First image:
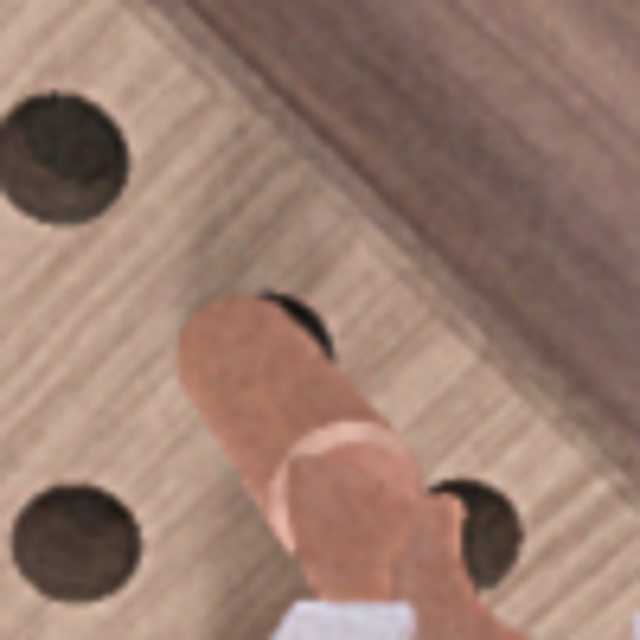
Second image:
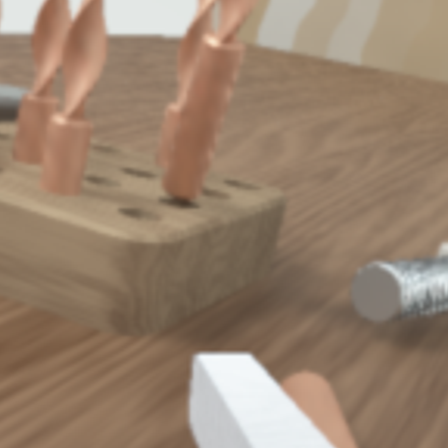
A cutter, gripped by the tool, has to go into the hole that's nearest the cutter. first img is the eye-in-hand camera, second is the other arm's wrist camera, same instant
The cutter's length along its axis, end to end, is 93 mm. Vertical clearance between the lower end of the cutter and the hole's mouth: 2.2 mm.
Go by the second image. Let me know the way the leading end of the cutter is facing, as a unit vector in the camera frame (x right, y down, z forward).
[-0.19, 0.85, 0.49]

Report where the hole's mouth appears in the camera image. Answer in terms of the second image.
[179, 203]

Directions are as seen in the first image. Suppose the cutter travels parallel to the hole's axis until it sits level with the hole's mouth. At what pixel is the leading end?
[238, 349]

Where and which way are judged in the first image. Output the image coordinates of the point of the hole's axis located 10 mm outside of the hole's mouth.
[269, 385]

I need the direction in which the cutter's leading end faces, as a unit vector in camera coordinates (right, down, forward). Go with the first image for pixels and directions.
[-0.35, -0.30, 0.89]

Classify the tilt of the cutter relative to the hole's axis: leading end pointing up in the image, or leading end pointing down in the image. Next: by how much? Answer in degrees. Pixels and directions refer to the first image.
Up, 1.0°

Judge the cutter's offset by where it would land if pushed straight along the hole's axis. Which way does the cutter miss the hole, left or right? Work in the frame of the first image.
left

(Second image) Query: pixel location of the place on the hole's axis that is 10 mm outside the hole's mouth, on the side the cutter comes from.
[187, 165]

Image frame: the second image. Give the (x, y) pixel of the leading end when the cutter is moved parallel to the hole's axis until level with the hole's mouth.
[178, 200]

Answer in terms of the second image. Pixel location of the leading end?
[179, 192]

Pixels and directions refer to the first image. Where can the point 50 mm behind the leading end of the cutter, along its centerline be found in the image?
[382, 541]

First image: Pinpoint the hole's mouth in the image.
[269, 356]

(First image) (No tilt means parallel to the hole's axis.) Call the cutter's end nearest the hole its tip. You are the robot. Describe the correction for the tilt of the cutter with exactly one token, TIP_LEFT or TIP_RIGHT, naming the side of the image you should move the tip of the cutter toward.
TIP_RIGHT

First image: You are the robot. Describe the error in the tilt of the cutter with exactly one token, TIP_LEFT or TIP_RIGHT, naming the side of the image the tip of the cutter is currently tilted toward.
TIP_LEFT

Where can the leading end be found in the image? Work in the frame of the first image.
[238, 355]

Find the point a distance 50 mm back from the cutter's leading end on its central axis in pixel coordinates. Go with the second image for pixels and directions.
[235, 5]
